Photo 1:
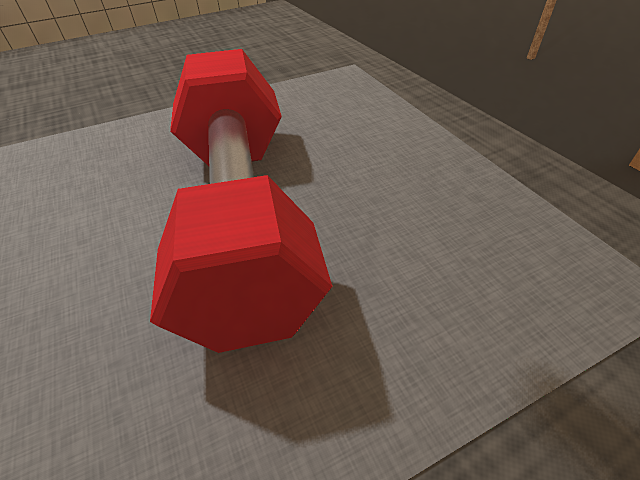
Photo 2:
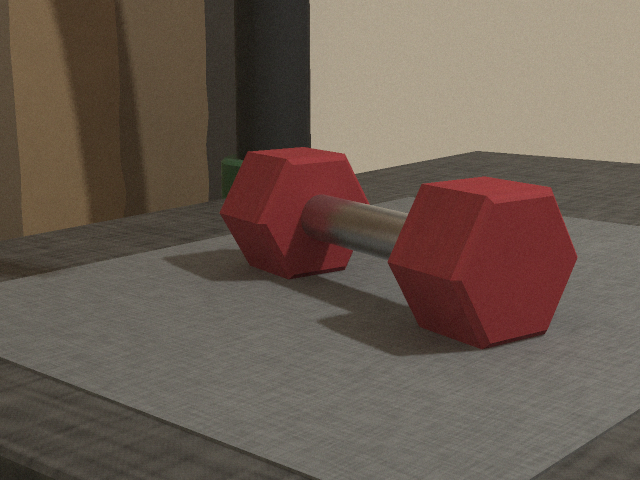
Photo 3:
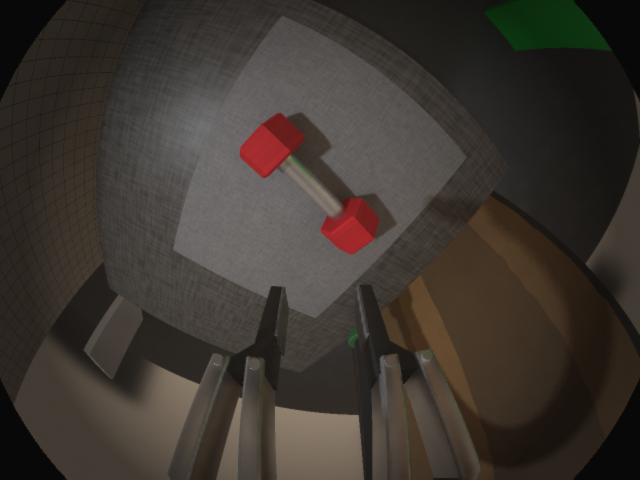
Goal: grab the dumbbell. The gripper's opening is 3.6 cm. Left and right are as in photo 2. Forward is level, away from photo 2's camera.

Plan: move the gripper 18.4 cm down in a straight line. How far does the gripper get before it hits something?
About 16.8 cm
